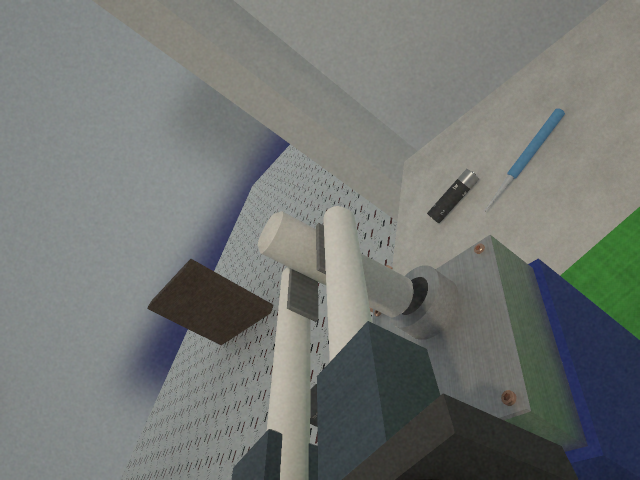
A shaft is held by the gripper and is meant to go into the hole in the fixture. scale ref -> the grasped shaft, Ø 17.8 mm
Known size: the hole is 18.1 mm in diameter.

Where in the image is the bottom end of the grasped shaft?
(402, 299)

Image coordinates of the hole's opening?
(412, 295)

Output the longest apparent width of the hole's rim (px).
42 px

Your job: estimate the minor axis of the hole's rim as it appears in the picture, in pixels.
24 px

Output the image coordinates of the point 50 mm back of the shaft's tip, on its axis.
(299, 246)

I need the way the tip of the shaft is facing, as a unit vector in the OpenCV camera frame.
[0.85, 0.44, 0.30]

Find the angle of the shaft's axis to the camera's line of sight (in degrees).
60°

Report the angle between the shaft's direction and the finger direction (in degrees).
90°

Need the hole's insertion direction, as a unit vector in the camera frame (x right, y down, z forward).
[0.79, 0.51, 0.34]

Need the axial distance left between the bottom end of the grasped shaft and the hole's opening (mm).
4.0 mm

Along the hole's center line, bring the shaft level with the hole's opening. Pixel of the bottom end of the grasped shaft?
(409, 303)

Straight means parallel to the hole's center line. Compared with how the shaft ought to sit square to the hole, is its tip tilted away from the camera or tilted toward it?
Toward it

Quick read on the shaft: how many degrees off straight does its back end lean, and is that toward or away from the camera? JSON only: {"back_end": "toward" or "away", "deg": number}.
{"back_end": "away", "deg": 3}

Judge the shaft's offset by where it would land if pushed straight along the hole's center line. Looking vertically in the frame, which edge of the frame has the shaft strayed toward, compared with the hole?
The bottom edge

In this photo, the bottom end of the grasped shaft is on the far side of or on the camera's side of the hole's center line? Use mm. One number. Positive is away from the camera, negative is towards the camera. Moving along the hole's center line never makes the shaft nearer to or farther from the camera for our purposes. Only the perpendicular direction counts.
-1.5

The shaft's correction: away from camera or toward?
Away from the camera.

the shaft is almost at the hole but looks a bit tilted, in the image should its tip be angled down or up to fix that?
its tip should be angled down.
